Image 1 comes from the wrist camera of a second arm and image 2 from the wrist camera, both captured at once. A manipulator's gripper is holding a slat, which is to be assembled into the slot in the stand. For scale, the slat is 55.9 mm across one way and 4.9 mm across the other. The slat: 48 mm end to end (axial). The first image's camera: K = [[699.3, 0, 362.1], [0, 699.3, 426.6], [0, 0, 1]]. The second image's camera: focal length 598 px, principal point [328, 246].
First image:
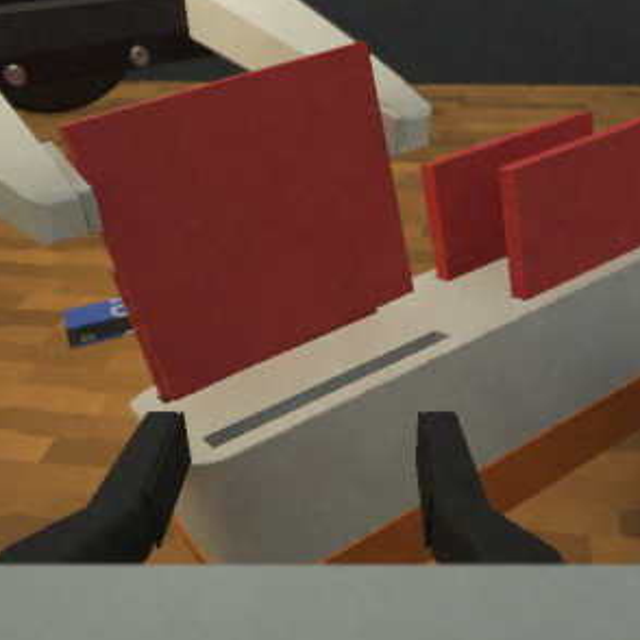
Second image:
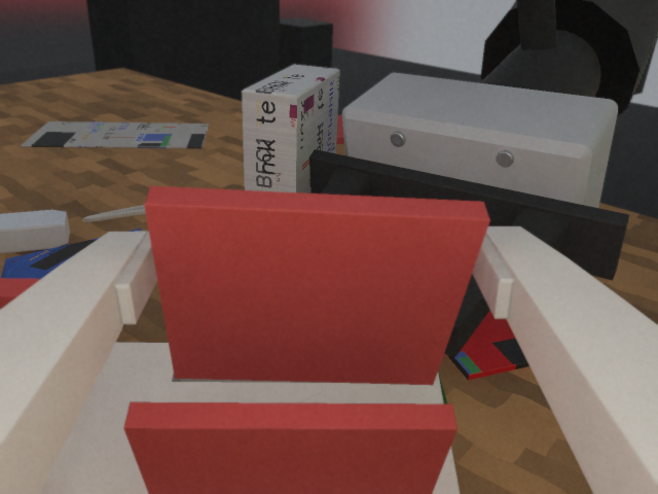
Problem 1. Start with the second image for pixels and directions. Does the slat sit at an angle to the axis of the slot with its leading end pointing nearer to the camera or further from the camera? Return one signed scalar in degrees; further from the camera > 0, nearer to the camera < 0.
-1
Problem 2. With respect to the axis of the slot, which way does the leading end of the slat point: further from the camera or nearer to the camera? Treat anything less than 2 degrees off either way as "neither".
neither
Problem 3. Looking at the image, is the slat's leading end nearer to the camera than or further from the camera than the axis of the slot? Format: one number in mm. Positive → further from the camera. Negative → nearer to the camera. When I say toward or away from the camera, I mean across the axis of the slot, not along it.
-6
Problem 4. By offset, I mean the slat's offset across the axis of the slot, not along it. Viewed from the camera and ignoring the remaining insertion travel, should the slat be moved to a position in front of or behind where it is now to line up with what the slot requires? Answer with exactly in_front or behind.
behind
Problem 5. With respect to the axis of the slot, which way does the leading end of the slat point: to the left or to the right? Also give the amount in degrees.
left, 2 degrees
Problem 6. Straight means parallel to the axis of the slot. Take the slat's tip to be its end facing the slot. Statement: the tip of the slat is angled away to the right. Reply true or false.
false
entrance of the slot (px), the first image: [334, 383]
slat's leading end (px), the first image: [298, 339]
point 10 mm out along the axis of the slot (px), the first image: [323, 338]
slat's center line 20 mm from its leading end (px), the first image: [270, 243]
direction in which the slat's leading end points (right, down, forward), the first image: [0.21, 0.84, 0.51]
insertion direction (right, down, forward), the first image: [0.20, 0.85, 0.48]
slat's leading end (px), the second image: [305, 372]
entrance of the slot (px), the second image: [294, 371]
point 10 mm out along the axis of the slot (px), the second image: [295, 346]
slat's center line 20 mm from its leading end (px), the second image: [310, 313]
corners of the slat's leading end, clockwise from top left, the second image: [178, 360], [429, 367], [432, 385], [174, 379]
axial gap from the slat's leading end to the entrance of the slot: 9 mm
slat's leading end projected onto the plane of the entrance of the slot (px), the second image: [304, 395]
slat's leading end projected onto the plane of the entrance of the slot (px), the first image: [309, 380]
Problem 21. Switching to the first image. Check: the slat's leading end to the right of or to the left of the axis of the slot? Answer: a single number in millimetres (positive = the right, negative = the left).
-5
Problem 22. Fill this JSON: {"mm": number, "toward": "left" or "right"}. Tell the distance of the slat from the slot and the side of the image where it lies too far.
{"mm": 5, "toward": "left"}
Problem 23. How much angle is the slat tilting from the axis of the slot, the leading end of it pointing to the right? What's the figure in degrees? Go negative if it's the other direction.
1
